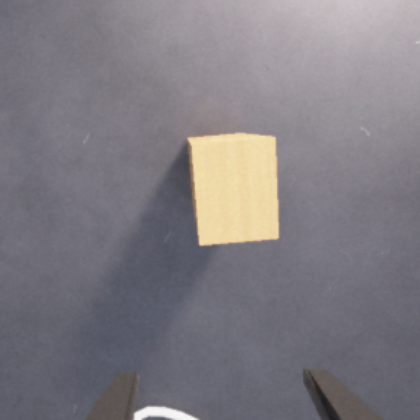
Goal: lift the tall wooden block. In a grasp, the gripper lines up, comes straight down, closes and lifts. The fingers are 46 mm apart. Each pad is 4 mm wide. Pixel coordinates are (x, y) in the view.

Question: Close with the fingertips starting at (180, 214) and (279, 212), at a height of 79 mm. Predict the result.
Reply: It's held firmly, and lifts cleanly.
